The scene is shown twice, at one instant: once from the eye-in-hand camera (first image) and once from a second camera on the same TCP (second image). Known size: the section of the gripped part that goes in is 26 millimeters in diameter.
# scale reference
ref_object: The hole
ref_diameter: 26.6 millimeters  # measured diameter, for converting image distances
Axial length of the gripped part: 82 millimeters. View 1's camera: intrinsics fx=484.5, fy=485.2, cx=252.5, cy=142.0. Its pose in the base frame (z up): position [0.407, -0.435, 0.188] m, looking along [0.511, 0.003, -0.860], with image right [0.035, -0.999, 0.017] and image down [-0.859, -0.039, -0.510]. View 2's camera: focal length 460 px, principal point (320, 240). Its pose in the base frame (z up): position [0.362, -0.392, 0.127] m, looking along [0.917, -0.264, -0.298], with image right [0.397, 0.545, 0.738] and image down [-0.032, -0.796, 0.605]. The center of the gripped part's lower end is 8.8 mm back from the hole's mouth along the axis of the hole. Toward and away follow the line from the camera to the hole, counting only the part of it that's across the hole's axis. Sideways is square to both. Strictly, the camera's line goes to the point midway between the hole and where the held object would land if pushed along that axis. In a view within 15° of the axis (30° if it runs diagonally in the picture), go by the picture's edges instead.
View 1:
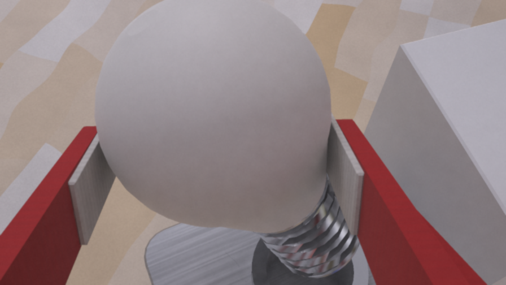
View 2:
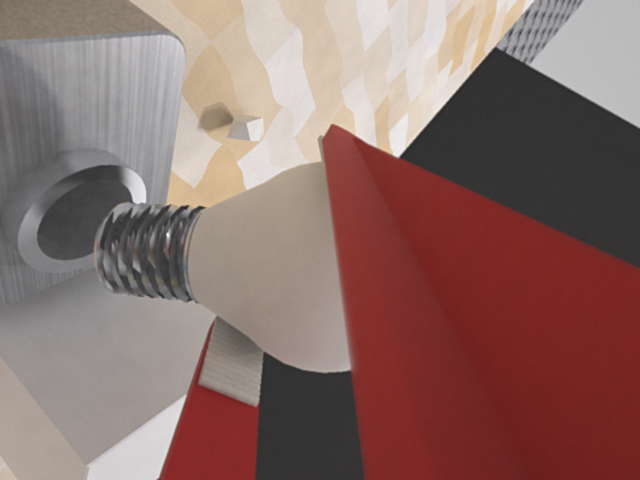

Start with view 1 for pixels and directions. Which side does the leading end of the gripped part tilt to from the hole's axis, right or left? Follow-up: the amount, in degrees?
Right, 35°
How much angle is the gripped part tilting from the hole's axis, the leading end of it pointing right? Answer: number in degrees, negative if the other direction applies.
35
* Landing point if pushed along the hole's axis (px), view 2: (103, 228)
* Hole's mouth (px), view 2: (88, 220)
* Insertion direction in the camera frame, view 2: [-0.74, -0.60, 0.30]
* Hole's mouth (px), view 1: (310, 268)
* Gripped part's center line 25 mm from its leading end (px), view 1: (282, 191)
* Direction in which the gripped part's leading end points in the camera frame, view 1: [0.50, 0.62, 0.60]
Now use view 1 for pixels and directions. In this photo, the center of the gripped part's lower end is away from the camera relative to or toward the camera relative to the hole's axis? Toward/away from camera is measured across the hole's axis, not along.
Away
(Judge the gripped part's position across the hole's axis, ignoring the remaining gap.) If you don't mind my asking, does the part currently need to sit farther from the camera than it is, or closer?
closer
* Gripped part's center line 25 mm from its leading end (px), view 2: (207, 255)
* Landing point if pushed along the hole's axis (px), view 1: (317, 249)
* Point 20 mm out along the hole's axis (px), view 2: (135, 267)
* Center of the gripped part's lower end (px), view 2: (122, 247)
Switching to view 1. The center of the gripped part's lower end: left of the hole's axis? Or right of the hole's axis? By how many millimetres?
0.0 mm
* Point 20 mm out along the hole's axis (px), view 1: (318, 246)
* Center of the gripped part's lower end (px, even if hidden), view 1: (321, 239)
